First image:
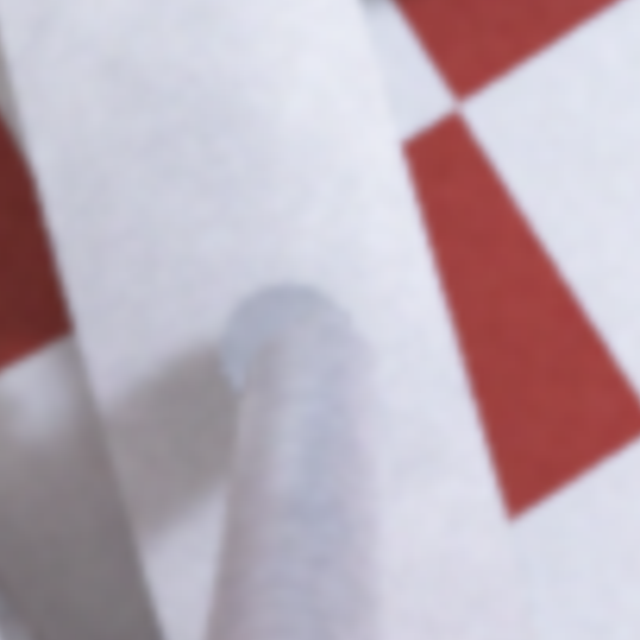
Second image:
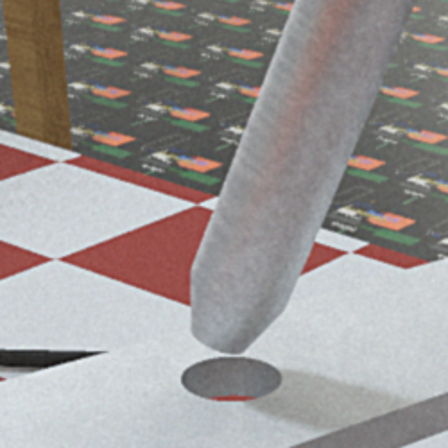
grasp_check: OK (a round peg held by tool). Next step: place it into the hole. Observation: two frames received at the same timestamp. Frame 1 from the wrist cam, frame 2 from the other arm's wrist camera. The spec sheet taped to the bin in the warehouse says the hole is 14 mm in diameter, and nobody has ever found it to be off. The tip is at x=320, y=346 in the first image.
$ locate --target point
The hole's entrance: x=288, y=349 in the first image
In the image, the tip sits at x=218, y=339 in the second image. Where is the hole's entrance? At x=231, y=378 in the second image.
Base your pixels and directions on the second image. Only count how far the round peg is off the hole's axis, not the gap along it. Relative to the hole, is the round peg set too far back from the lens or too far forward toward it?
Too far back from the lens, 2.6 mm.
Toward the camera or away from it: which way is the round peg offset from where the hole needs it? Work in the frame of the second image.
Away
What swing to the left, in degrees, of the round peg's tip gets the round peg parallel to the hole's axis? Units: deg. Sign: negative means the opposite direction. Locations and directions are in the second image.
-22
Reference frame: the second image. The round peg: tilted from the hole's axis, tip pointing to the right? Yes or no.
No
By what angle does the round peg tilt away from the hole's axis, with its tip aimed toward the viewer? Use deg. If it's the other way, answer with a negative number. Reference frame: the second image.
1
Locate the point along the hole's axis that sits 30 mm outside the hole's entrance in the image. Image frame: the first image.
x=305, y=389
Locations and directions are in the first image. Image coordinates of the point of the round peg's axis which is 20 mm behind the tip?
x=312, y=447
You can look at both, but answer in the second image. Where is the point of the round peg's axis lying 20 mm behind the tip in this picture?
x=270, y=210
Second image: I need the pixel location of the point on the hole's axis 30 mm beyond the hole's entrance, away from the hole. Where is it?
x=225, y=168
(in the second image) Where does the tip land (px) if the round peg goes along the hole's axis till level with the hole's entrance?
x=219, y=370
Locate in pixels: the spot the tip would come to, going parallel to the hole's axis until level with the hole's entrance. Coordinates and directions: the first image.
x=317, y=341
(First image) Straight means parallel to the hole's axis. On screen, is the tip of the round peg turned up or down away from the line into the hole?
up
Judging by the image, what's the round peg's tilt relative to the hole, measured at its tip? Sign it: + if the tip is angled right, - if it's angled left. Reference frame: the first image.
6°
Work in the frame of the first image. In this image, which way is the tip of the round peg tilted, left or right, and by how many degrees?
Right, 6 degrees
